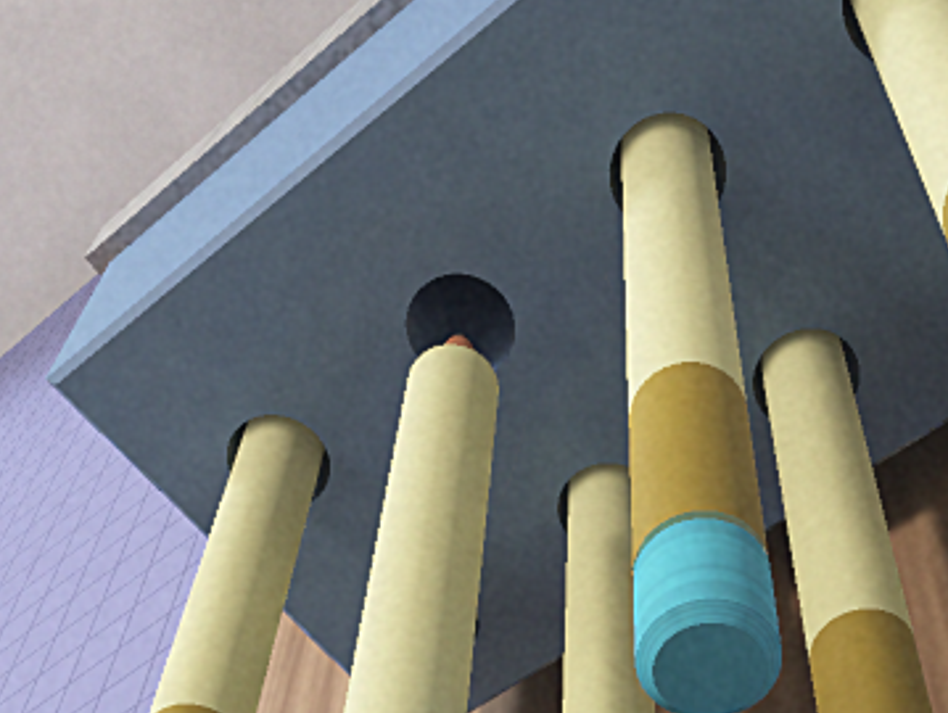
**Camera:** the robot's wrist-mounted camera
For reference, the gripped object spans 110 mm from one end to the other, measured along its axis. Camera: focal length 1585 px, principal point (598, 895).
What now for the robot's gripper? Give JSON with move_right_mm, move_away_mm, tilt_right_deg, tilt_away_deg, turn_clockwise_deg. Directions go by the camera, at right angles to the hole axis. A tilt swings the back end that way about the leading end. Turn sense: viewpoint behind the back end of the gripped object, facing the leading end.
{"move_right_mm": -0.1, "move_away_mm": 0.2, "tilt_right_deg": 0, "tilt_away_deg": 0, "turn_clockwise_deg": 0}
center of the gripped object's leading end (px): (460, 336)
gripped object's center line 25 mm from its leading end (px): (443, 455)
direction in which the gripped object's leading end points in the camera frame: [0.00, -0.69, 0.72]
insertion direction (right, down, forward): [0.00, -0.69, 0.72]
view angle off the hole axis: 24°
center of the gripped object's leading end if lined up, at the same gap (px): (459, 337)
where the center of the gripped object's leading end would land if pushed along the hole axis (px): (462, 326)
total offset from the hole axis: 0 mm
